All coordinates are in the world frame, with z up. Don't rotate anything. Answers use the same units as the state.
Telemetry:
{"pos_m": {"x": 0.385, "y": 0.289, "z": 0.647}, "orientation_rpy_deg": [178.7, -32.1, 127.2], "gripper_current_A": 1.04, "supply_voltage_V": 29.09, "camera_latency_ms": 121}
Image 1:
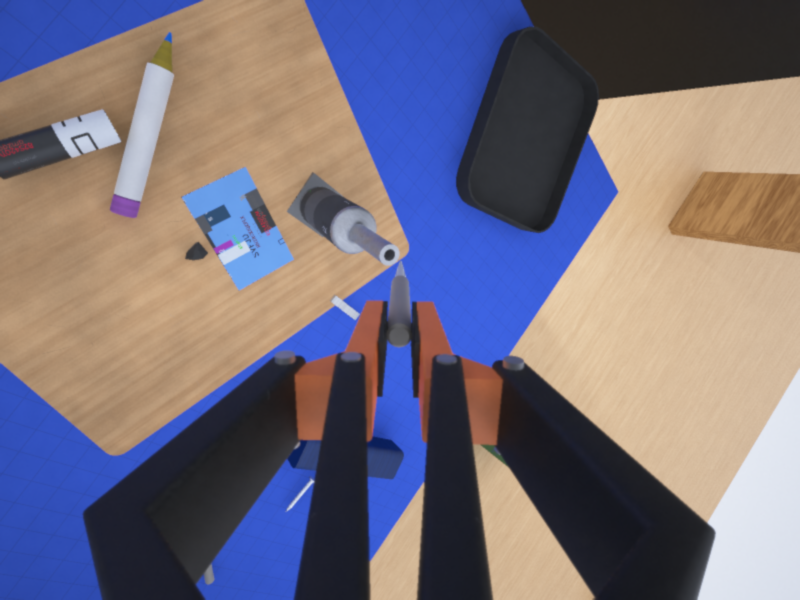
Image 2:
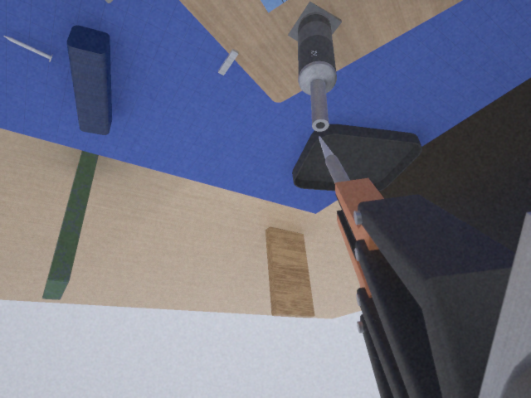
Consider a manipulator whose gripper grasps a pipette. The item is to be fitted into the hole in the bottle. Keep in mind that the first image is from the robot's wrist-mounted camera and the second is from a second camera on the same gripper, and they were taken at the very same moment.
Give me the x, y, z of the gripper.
{"x": 0.385, "y": 0.289, "z": 0.647}
